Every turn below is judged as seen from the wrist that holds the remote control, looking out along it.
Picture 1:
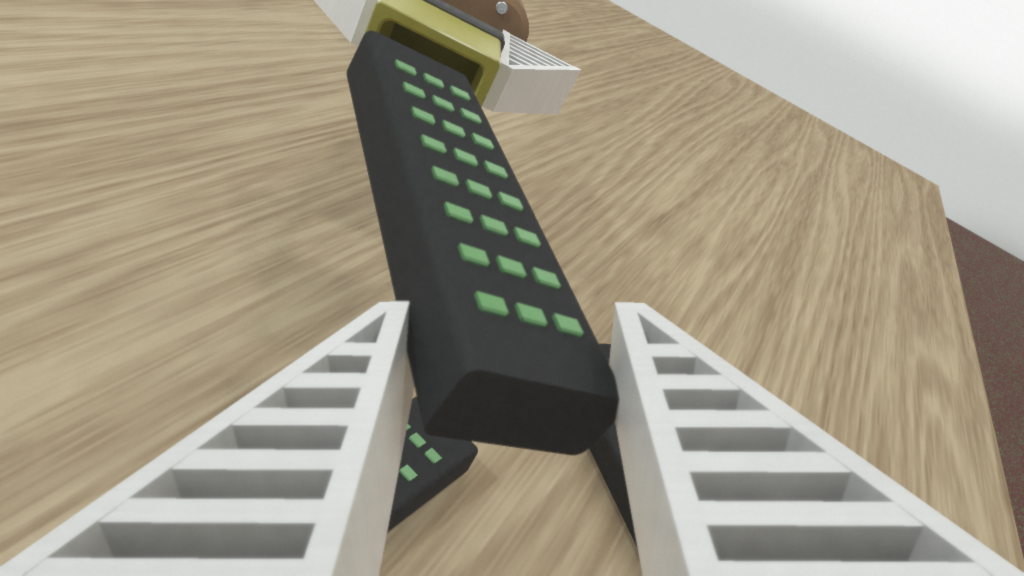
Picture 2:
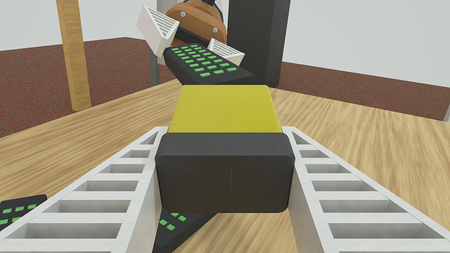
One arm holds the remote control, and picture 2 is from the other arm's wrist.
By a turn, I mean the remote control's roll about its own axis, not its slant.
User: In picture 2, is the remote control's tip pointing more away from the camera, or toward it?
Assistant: toward
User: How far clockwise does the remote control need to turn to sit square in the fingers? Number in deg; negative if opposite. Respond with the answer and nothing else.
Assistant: -33
